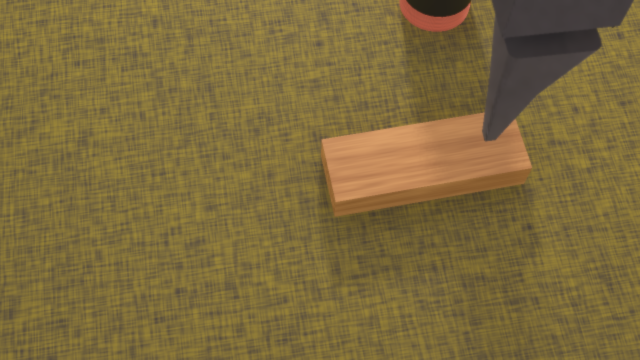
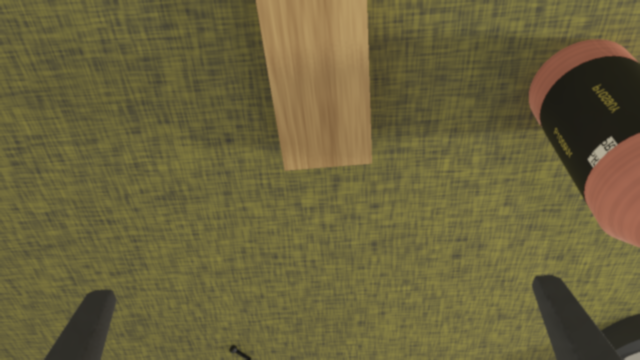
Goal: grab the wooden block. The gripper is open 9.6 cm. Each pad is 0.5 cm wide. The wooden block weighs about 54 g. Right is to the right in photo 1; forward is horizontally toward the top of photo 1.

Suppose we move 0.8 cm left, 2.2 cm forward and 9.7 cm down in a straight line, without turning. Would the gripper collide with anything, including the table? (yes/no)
no
